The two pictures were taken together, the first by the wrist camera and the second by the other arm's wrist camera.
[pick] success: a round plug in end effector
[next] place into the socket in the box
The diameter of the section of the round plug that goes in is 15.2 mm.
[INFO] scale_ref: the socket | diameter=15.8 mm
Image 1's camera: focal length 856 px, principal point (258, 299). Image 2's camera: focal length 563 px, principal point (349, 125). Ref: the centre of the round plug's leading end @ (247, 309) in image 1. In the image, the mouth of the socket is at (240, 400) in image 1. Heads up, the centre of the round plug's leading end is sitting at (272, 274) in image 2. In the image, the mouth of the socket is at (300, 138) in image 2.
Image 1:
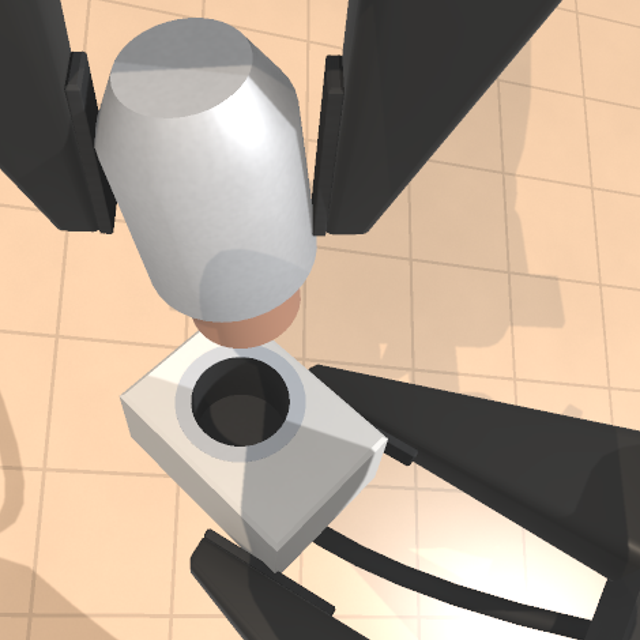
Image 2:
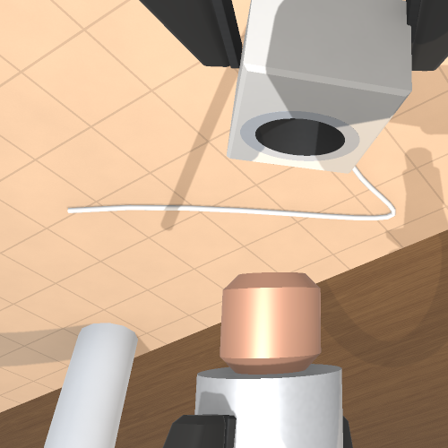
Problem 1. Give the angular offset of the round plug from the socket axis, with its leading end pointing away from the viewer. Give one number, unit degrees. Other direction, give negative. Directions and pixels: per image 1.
-1
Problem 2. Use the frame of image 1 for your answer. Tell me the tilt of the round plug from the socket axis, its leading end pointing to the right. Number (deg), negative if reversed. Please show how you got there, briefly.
Leading end at (247, 309)
30 mm back along its center line: (207, 162)
If it were straight, that would be at (247, 163)
The difference has a component of 40.3 px to the left
At about 9.18 px/mm, that's 40.3 / 9.18 = 4.4 mm
Its rear end leans asin(4.4 / 30) = 8° that way, so its leading end points to the right
Final answer: 8
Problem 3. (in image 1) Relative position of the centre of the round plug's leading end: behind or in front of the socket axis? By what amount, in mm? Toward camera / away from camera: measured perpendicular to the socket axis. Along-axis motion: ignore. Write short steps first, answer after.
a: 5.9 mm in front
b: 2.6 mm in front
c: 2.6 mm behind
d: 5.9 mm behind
Image 1: leading end at (247, 309), socket at (240, 400)
Image 2: leading end at (272, 274), socket at (300, 138)
Let g be the gap along the axis, d the offset away from image 1's camera, and s the offset to the right in image 1
s ≈ 1.2 mm
In image 1 it looks 12.5 mm out along the axis: 0.43 g + 0.9 d - 0.01 s = 12.5
In image 2 it looks 21.8 mm out along the axis: 0.91 g + 0.25 d - 0.33 s = 21.8
Solving: g = 23.7 mm, d = 2.6 mm
Final answer: c
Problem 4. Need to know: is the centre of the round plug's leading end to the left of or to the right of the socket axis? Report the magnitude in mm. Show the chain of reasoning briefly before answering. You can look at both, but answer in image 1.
Leading end at (247, 309), socket at (240, 400)
Gap along the axis ≈ 23.7 mm
Pushed straight in, it lands at (247, 386)
Its miss has a component of 7.3 px to the right
Scale that way ≈ 6.22 px/mm
Offset = 7.3 / 6.22 = 1.2 mm
Final answer: 1.2 mm right
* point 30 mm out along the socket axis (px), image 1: (238, 300)
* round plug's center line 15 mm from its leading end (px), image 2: (270, 377)
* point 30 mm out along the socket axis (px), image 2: (286, 316)
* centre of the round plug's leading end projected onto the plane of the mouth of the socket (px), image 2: (285, 138)
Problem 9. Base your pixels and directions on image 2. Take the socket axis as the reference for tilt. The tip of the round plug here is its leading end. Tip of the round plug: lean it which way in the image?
Right
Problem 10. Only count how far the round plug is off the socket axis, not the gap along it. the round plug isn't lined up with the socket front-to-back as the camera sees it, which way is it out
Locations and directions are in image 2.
back, away from the camera
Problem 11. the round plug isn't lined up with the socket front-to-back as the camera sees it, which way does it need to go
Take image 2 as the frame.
forward, toward the camera
